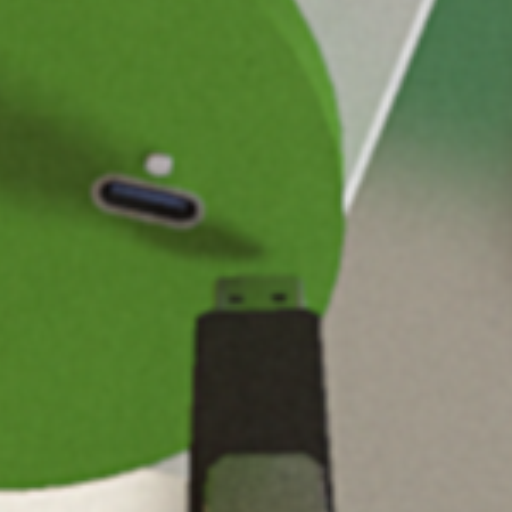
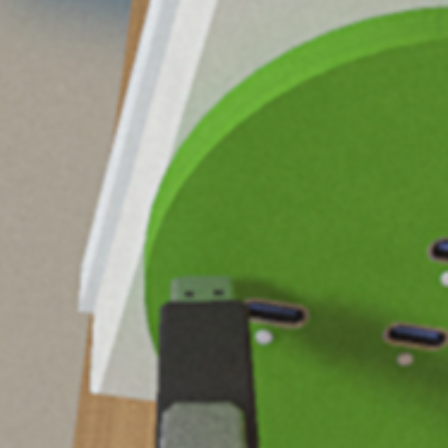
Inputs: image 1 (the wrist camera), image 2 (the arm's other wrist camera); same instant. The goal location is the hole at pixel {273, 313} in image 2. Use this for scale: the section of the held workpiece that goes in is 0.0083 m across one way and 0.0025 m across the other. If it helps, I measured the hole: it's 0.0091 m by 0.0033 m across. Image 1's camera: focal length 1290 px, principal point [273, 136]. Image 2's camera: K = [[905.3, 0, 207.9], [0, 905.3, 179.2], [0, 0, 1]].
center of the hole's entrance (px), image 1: [148, 201]
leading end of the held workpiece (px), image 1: [257, 283]
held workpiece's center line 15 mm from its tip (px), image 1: [259, 409]
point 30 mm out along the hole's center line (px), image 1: [102, 473]
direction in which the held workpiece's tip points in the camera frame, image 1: [-0.02, -0.58, 0.81]
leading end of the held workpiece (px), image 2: [203, 282]
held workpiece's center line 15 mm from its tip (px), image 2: [205, 370]
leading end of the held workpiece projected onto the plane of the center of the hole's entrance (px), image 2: [202, 272]
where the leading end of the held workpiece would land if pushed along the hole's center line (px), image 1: [258, 269]
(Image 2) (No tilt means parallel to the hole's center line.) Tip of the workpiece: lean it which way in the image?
Left
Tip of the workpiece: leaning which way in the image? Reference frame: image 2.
Right
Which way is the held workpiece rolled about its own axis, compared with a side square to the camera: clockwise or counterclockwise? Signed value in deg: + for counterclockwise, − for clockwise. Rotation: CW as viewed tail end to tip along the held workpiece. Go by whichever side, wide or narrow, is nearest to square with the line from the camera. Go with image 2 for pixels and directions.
0
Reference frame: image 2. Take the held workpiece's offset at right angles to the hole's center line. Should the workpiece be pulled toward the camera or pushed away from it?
pushed
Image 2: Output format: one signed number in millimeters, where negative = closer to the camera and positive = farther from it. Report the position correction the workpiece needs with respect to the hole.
8.9
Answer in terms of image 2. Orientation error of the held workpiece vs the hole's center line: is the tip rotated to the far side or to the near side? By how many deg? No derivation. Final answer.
0°
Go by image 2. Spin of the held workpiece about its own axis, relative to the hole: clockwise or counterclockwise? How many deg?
counterclockwise, 16°
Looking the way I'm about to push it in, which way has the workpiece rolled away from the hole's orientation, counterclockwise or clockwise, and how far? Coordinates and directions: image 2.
Counterclockwise, 16°.
